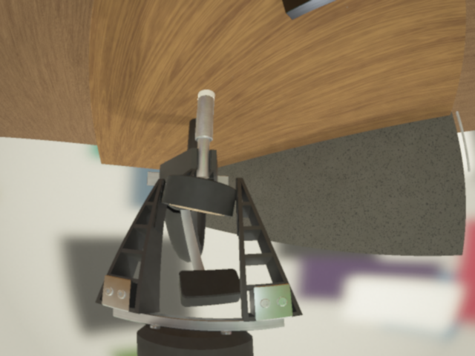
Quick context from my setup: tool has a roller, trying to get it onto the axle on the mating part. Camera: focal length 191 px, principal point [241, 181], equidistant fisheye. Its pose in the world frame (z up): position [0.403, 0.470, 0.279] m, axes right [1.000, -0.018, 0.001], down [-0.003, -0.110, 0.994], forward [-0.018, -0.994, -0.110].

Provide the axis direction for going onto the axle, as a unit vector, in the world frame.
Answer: [-0.02, -0.06, -1.00]

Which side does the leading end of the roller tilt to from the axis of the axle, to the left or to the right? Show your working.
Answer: Leading end at [202, 184]
10 mm back along its center line: [199, 199]
If it were straight, that would be at [201, 199]
The difference has a component of 2.9 px to the left
At about 1.5 px/mm, that's 2.9 / 1.5 = 1.9 mm
Its rear end leans asin(1.9 / 10) = 11° that way, so its leading end points to the right
Answer: Right

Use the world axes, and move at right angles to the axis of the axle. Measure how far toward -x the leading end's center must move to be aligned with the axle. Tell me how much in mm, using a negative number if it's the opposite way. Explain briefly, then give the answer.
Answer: Move to the right ≈ 0.4 mm, along [0.98, -0.22, -0.01]
Move further from the camera ≈ -1.4 mm, along [-0.22, -0.97, 0.07]
x: 0.4 × 0.98 + -1.4 × -0.22 = 0.7 mm
Answer: -0.7

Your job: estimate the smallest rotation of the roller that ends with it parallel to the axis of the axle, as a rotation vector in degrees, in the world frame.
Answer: [3, 11, -1]

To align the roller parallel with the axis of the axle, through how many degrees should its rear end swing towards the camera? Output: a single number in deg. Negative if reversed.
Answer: -1

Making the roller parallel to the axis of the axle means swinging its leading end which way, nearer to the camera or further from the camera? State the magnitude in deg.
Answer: Nearer, 1°

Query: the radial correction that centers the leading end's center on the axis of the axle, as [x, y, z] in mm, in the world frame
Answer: [0.7, 1.3, -0.1]

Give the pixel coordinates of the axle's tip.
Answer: [202, 177]

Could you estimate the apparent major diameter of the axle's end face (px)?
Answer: 12 px

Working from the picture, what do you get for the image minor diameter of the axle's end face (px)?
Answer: 2 px

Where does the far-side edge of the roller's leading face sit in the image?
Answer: [201, 189]

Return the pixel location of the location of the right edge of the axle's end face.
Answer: [208, 177]

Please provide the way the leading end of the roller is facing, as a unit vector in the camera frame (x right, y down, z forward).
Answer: [0.16, -0.96, 0.22]

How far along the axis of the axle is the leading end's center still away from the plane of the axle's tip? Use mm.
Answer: 4.5 mm

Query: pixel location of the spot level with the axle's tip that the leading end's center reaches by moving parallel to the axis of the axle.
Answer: [202, 178]

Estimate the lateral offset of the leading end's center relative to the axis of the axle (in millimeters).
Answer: 1.5 mm
